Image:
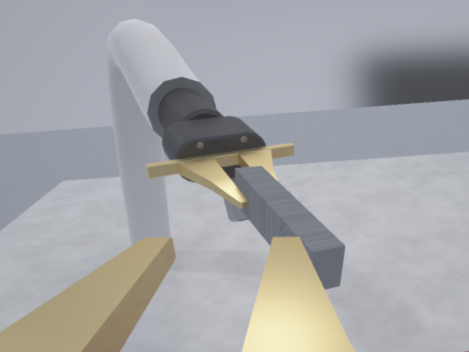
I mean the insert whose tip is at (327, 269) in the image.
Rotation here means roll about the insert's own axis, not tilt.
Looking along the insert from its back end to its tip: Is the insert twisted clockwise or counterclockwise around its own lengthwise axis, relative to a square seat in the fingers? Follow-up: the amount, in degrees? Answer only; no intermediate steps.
Counterclockwise, 4°
